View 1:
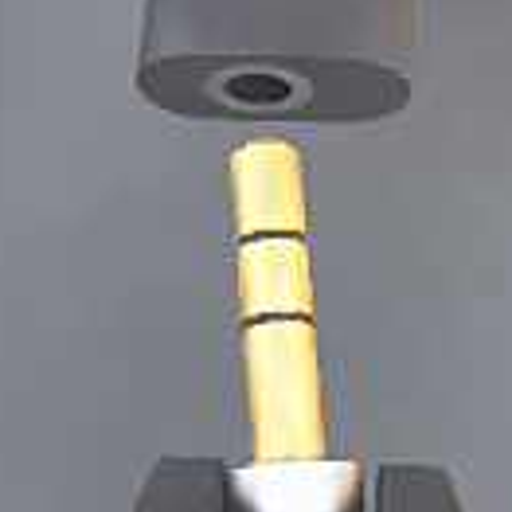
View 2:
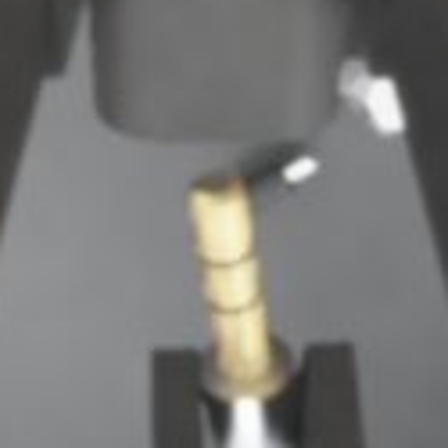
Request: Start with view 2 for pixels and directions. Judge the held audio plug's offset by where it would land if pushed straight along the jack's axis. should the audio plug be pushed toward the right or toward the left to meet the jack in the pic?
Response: toward the left

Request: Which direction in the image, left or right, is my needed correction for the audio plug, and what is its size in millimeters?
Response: Left, 1.2 mm

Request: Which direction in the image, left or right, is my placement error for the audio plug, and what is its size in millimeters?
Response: Right, 1.2 mm

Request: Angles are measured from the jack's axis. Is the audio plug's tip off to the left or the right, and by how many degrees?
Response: The left, 7°

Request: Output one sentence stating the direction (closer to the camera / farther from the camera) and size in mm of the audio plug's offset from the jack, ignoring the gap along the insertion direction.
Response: The audio plug is 4.0 mm closer to the camera.

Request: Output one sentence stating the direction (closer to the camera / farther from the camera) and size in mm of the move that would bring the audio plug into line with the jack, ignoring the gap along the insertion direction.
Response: Move it 4.0 mm farther from the camera.
